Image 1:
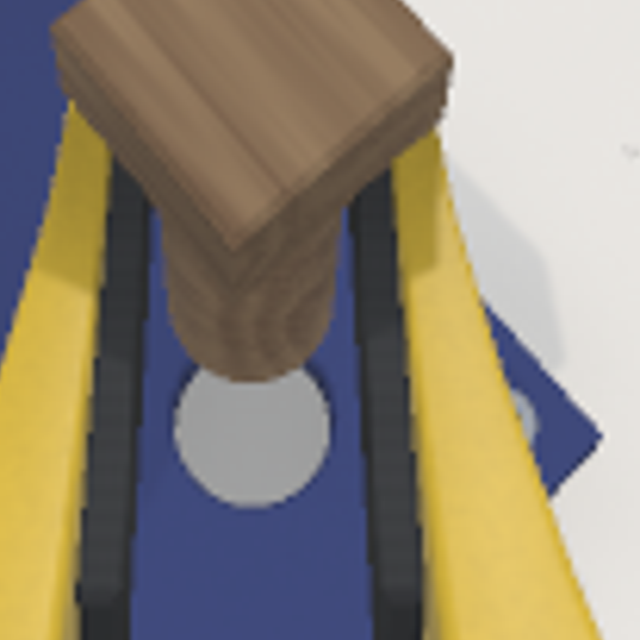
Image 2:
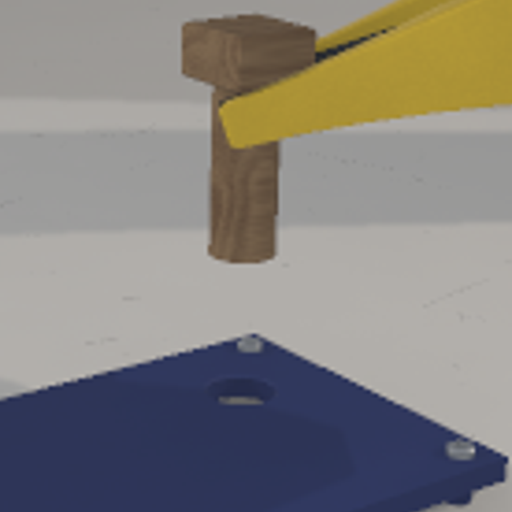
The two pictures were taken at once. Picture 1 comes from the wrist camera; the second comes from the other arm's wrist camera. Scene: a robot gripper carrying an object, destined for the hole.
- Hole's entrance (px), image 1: (252, 414)
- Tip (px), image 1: (250, 293)
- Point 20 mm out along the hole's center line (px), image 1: (252, 328)
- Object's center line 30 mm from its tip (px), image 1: (250, 111)
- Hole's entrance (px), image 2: (240, 389)
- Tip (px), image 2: (242, 252)
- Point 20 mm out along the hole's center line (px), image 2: (243, 285)
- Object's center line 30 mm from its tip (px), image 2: (247, 83)
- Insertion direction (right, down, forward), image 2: [-0.02, 0.93, 0.38]
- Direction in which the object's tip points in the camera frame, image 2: [-0.02, 0.93, 0.38]
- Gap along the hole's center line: 26.0 mm
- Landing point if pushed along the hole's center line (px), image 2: (238, 389)
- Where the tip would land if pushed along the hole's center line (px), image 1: (250, 408)
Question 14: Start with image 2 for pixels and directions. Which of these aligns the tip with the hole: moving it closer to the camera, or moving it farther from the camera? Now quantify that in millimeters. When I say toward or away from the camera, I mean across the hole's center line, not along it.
Farther, 0.1 mm
